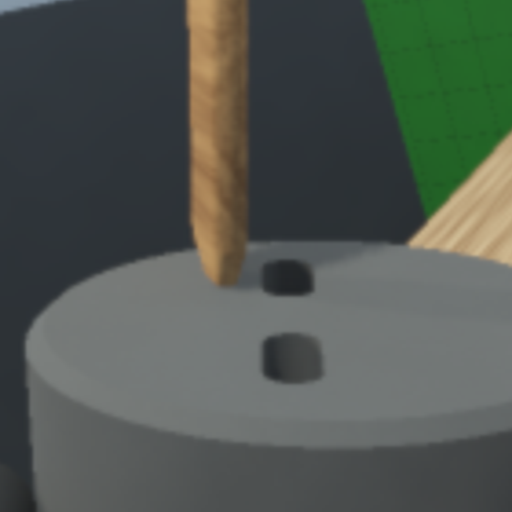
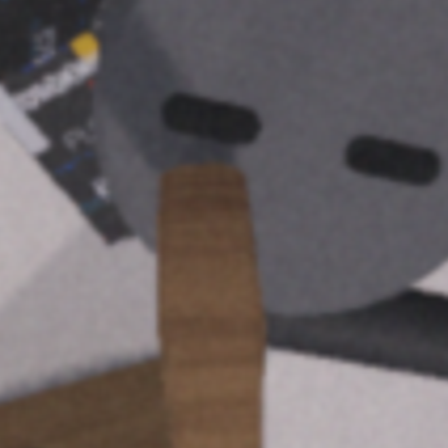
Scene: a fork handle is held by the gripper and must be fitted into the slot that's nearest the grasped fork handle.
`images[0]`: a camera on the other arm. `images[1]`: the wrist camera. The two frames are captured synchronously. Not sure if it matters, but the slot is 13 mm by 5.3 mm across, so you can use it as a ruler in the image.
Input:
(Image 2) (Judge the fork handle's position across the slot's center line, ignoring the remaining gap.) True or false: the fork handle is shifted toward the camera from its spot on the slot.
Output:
False
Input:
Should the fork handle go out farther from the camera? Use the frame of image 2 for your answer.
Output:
No
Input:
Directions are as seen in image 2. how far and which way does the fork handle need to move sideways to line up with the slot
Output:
1.7 mm right
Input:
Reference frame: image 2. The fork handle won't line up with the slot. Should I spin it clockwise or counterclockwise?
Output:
Spin it 16° clockwise.
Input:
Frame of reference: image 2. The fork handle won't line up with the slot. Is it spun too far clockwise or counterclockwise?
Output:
It's spun 16° too far counterclockwise.
